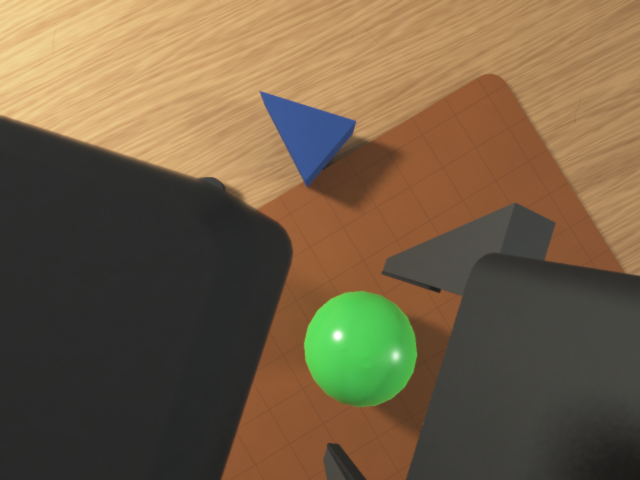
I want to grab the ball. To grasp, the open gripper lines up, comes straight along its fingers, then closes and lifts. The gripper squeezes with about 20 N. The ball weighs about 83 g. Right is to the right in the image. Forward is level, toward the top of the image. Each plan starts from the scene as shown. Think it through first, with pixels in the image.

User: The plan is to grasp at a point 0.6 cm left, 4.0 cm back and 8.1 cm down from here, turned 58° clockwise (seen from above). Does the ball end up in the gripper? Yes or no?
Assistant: Open fingertips: (280, 404) and (392, 375)
Their height above the table: 2.1 cm
Way in: a finger hits the ball at (398, 388).
Answer: No

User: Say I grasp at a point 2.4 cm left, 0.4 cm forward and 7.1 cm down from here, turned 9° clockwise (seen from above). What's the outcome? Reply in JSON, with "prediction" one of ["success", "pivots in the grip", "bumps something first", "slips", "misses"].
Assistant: Open fingertips: (279, 373) and (333, 266)
Their height above the table: 3.1 cm
Way in: clear.
The fingers overlap it by 2.9 cm from their tips.
They meet a corner or a slope.
That's too steep for friction to hold.
Answer: {"prediction": "slips"}

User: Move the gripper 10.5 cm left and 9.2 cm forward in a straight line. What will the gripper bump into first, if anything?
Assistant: Path of the gripper's tip: (359, 358) to (103, 132)
Height above the table: 10.2 cm to 10.2 cm
Nothing is in the way.
Answer: Nothing
